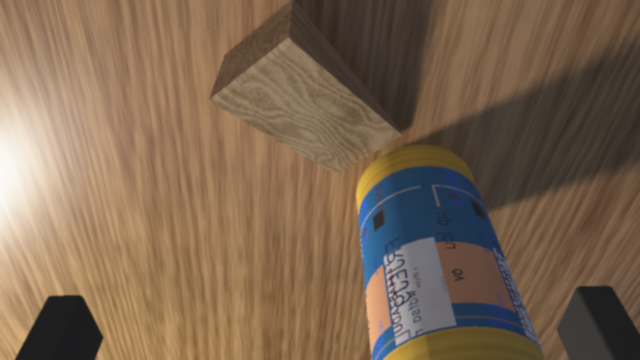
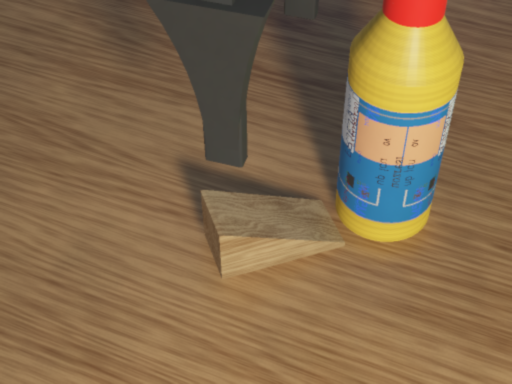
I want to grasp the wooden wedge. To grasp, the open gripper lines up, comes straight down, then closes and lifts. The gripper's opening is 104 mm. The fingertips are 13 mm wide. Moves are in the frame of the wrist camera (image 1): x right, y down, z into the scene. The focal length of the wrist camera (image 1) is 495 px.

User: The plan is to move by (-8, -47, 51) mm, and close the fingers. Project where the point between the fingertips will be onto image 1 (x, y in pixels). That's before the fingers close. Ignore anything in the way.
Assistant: (299, 127)

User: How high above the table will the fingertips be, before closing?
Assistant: 39 mm

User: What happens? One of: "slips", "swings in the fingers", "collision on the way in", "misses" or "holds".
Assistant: misses
